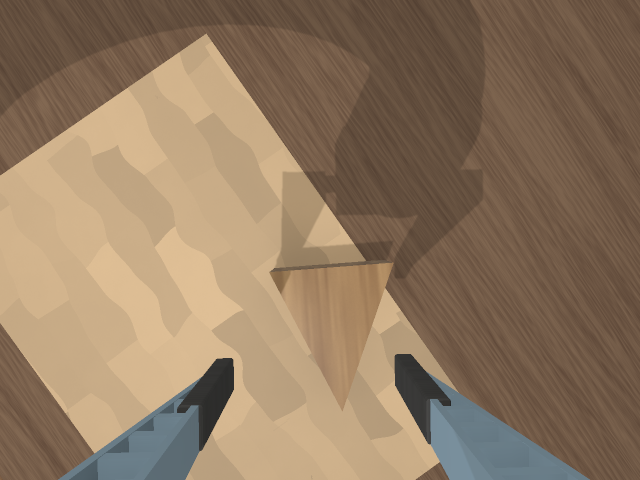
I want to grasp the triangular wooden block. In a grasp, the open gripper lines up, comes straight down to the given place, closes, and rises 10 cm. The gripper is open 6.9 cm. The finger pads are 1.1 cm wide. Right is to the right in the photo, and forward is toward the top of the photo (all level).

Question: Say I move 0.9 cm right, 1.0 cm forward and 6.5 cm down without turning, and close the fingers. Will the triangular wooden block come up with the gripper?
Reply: Yes

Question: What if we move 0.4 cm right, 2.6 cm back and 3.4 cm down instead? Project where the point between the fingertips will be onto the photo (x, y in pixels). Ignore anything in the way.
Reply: (321, 397)

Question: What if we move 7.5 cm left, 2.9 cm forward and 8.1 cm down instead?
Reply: (199, 282)

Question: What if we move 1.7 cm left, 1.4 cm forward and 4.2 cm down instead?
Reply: (283, 317)

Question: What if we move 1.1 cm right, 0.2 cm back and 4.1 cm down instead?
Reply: (333, 347)

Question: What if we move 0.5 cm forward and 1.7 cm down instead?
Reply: (314, 349)

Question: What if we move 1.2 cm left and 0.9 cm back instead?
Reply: (287, 392)

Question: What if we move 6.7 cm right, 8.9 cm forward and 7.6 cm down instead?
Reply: (416, 190)
